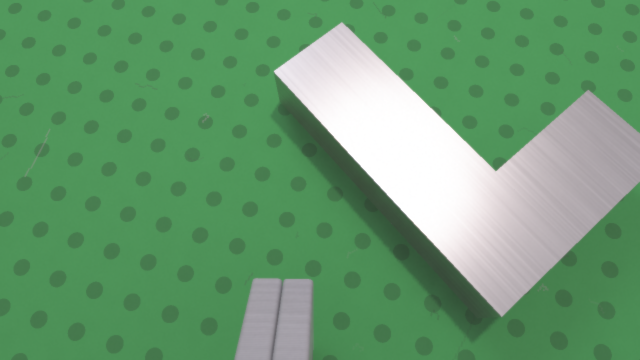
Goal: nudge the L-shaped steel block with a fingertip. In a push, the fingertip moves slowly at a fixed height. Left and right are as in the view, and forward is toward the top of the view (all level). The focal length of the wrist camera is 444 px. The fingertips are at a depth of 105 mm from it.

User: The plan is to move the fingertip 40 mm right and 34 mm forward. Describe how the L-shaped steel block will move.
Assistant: It slides along with almost no turn.

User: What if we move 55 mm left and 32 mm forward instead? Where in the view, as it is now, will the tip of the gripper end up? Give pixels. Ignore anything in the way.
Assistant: (76, 180)

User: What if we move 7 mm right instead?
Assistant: (315, 310)
